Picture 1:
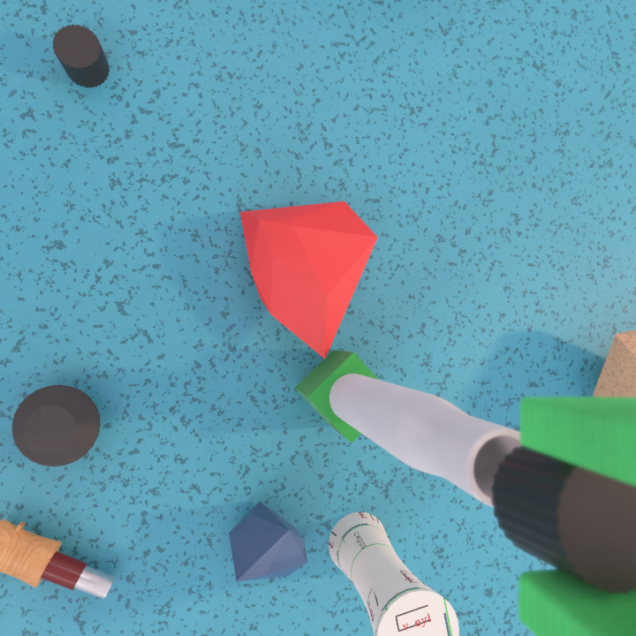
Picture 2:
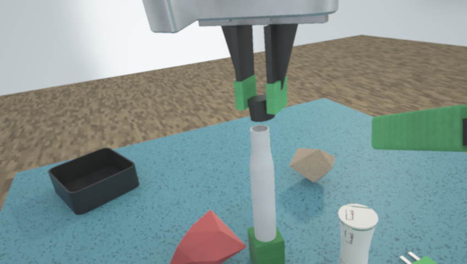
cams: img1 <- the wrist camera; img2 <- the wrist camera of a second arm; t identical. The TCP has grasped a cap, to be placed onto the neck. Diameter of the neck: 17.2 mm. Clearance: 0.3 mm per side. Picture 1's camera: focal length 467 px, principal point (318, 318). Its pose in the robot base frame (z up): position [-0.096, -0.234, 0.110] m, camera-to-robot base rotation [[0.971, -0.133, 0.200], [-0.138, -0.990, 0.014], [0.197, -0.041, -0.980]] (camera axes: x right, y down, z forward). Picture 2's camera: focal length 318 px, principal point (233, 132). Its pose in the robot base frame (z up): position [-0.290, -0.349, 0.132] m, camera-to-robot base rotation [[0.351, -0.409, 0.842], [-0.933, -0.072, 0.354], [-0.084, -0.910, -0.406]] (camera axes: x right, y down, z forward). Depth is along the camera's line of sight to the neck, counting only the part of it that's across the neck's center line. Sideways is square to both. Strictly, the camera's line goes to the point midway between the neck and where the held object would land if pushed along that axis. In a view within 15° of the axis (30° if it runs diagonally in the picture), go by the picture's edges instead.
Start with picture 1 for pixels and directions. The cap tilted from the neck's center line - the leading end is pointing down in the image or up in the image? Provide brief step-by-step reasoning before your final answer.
Leading end at (540, 497)
10 mm back along its center line: (578, 508)
If it were straight, that would be at (578, 516)
The difference has a component of 6.4 px up in the image
At about 5.77 px/mm, that's 6.4 / 5.77 = 1.1 mm
Its rear end leans asin(1.1 / 10) = 6° that way, so its leading end points down in the image
=> down
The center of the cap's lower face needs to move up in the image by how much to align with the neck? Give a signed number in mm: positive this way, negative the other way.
+2.0
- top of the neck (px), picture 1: (503, 468)
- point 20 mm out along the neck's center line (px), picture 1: (569, 499)
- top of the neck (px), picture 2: (259, 128)
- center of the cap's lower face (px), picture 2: (262, 117)
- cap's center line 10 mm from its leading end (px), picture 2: (261, 106)
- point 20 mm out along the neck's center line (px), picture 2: (258, 107)
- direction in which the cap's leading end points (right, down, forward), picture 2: [0.19, 0.92, 0.34]
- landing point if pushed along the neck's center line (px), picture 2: (263, 128)
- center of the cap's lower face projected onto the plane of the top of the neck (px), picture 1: (510, 481)
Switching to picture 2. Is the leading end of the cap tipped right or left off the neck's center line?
right
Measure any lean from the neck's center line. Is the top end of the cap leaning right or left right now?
Left
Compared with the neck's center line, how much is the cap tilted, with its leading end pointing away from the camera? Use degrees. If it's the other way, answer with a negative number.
-3
